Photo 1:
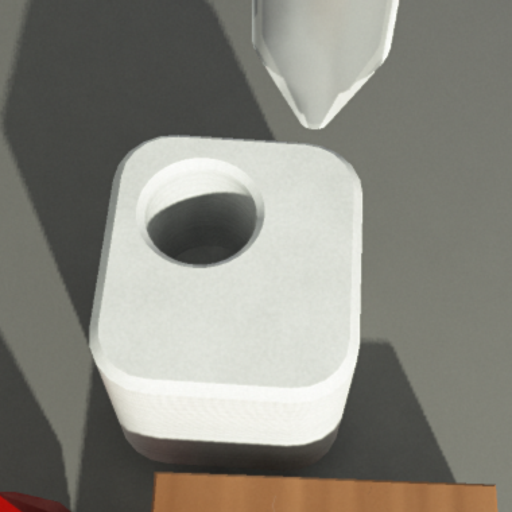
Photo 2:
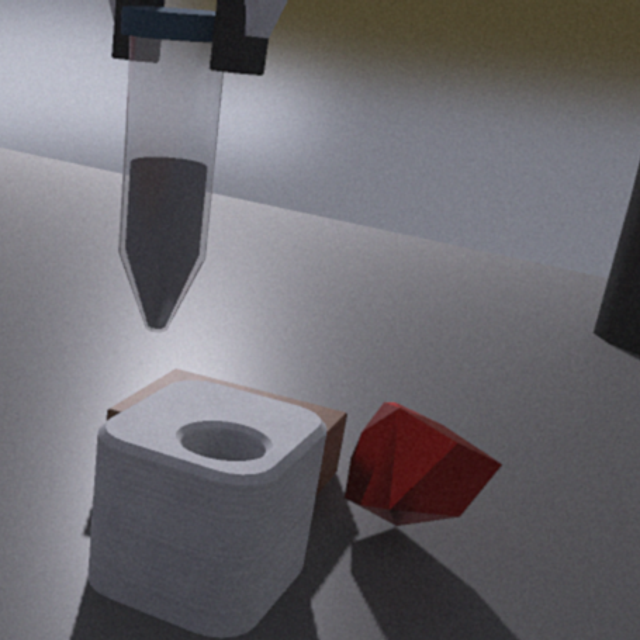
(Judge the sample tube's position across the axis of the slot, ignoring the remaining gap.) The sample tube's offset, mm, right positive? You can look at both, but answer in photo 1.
21 mm
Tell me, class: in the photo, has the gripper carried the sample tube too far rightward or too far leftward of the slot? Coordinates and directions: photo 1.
It has carried it too far rightward.
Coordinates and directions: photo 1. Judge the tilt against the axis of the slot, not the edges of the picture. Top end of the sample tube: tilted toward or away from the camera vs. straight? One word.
away
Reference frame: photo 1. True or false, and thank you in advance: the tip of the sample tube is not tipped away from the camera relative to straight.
True
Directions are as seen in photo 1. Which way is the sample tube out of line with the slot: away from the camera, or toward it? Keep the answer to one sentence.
It is out of line away from the camera.
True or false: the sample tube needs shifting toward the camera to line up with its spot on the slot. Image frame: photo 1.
True
